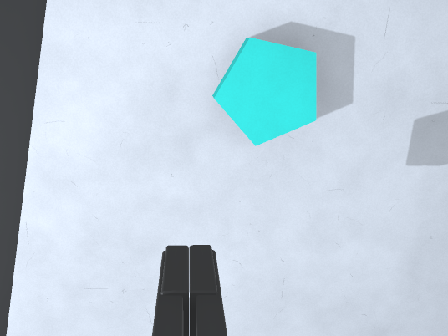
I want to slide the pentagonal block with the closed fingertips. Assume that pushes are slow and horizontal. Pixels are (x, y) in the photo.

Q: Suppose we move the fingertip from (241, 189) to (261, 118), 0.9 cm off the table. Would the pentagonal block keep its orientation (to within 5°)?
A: Yes
